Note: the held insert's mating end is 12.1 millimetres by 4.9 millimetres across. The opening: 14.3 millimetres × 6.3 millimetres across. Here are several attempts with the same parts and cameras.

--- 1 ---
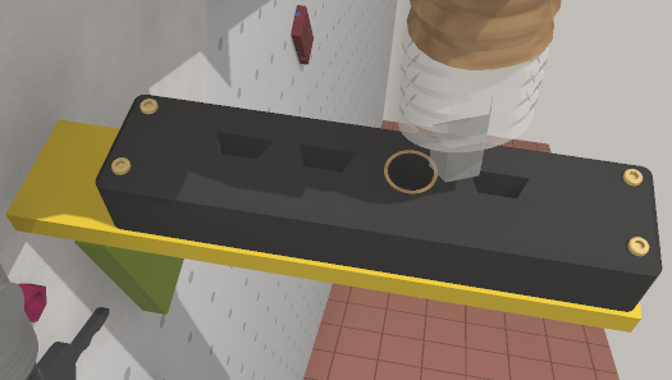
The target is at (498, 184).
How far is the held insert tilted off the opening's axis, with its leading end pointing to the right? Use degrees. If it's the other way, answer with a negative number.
3

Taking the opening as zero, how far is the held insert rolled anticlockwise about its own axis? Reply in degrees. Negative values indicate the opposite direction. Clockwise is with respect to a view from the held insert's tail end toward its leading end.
22
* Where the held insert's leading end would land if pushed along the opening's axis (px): (453, 191)

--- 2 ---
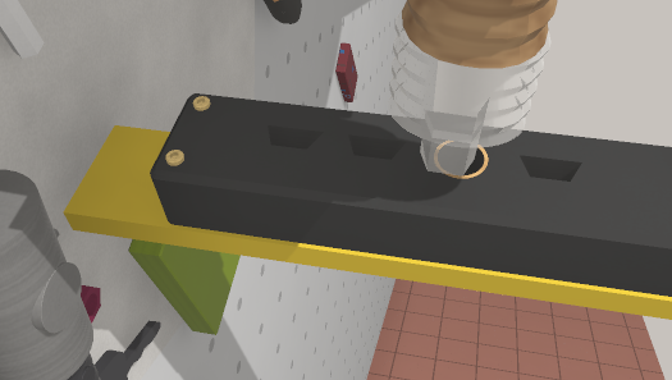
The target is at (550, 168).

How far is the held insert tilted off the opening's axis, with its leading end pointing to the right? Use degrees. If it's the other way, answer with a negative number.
-4

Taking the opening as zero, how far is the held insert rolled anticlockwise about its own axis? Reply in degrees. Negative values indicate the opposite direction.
1
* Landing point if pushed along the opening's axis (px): (444, 179)

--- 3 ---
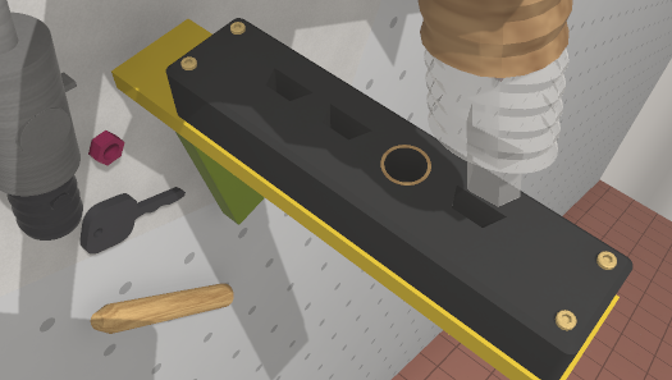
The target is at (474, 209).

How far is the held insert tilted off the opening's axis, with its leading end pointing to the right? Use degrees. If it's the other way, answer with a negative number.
10

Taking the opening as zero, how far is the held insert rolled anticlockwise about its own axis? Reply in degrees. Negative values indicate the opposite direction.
-2
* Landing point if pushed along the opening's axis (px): (477, 231)

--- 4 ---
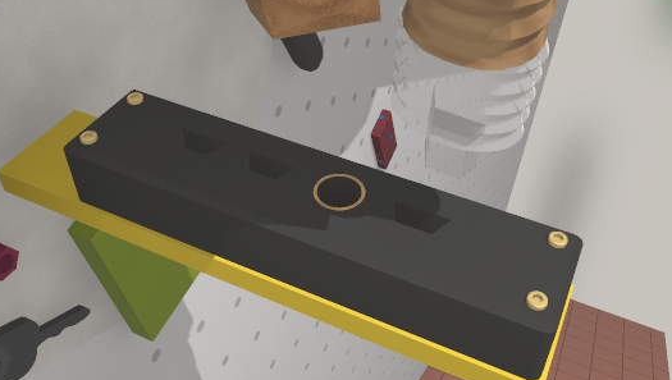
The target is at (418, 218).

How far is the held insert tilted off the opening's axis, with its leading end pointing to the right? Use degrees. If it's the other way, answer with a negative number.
-2

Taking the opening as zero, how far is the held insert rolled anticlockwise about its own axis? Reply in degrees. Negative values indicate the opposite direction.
0
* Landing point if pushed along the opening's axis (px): (439, 210)

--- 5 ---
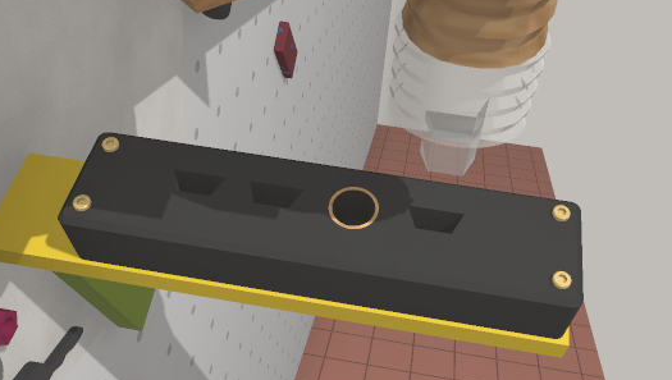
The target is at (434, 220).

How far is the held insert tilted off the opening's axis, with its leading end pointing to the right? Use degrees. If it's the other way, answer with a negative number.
0

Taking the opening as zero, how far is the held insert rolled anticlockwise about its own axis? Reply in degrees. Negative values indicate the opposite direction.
0
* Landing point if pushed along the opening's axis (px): (434, 220)

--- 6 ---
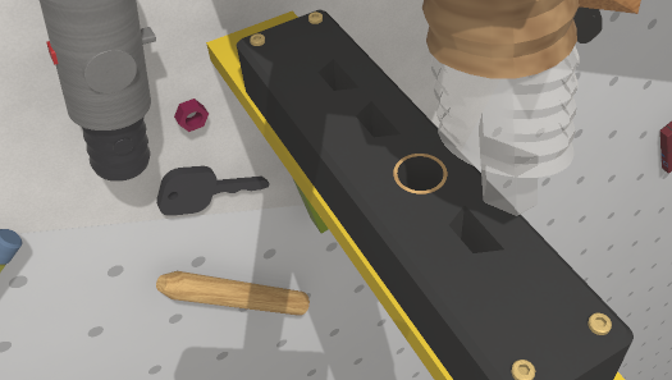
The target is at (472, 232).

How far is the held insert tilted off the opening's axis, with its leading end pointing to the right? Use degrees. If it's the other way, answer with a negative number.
8

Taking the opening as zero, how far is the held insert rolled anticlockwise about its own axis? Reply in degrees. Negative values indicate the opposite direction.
22
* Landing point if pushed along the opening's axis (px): (501, 224)

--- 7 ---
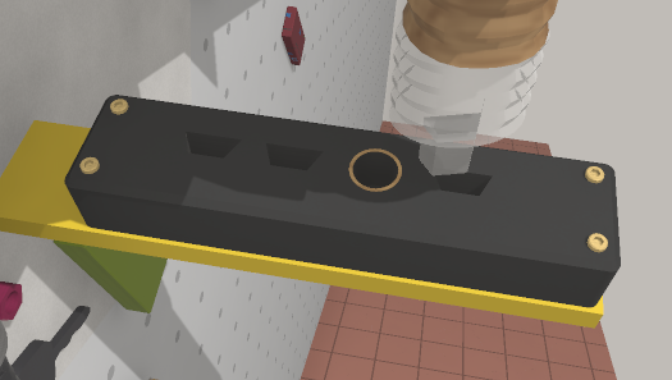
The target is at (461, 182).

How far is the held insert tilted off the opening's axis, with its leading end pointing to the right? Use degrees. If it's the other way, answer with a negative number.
0

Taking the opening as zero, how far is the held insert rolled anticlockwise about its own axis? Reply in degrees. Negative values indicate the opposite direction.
16
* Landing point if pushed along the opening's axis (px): (442, 190)

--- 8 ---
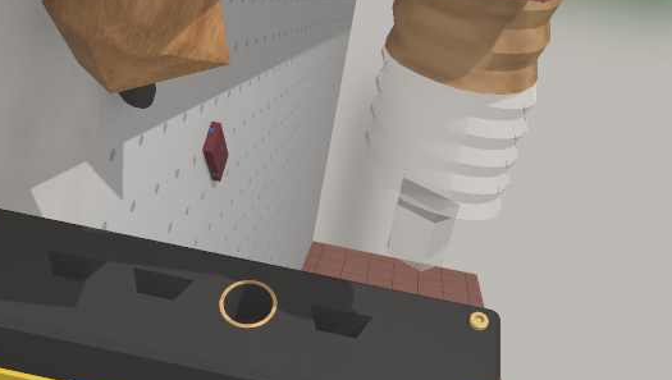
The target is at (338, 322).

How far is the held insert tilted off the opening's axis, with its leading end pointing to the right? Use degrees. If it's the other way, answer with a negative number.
0

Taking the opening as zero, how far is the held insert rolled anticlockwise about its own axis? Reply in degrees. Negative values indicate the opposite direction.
-26
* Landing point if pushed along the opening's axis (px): (388, 332)
